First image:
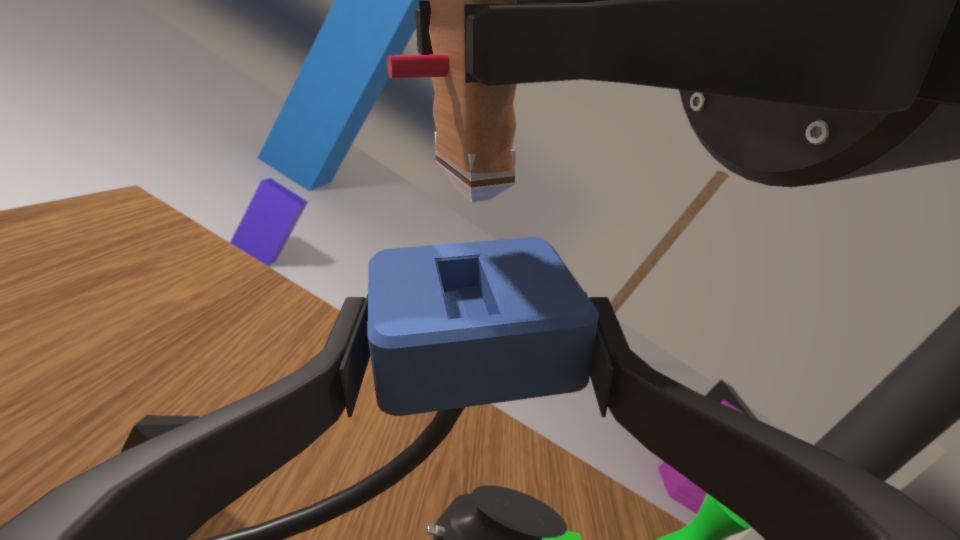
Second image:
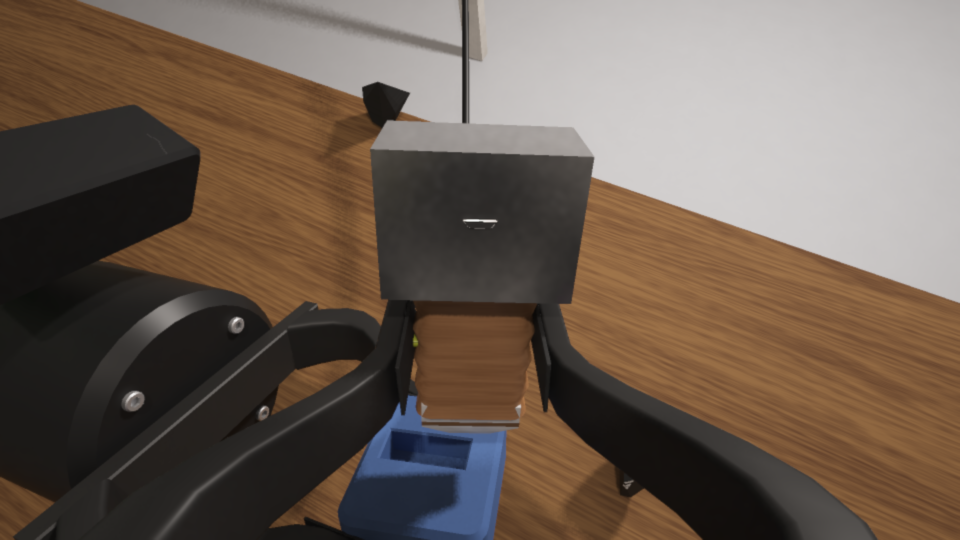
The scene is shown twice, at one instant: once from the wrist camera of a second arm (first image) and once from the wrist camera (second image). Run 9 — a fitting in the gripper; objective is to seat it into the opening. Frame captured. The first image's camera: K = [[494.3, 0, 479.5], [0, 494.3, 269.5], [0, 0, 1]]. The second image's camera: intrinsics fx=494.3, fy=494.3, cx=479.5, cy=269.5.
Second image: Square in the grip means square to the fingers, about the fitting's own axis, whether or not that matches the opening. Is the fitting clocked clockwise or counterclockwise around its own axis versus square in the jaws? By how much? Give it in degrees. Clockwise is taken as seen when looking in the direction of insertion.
0 deg
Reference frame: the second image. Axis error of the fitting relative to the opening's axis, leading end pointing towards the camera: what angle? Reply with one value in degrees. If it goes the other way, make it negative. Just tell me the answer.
-1
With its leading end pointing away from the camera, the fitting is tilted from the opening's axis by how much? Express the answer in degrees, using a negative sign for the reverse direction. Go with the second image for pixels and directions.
1
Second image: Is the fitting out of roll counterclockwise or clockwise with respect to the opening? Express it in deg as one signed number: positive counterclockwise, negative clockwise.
11
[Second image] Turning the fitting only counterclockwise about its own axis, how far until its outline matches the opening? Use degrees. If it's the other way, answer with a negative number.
-11
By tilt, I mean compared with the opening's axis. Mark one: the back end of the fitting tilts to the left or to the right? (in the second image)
right
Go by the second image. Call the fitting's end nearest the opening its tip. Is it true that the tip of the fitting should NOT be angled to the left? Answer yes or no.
yes
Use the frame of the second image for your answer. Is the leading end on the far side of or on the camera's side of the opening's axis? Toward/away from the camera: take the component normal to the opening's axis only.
Camera's side
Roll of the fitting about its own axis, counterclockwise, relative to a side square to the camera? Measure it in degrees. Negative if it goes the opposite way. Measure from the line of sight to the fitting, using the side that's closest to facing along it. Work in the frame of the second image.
2
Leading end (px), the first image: [472, 194]
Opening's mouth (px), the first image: [466, 283]
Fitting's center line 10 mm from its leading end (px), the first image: [472, 142]
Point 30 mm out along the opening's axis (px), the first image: [463, 118]
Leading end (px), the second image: [469, 426]
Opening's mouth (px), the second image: [425, 448]
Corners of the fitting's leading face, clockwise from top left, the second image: [450, 420], [489, 421], [489, 433], [449, 432]
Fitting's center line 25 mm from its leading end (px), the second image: [473, 337]
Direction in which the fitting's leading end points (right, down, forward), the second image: [-0.04, 0.86, 0.50]
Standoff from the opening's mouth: 12.8 mm
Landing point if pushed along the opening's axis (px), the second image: [470, 466]
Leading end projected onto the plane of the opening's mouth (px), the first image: [473, 252]
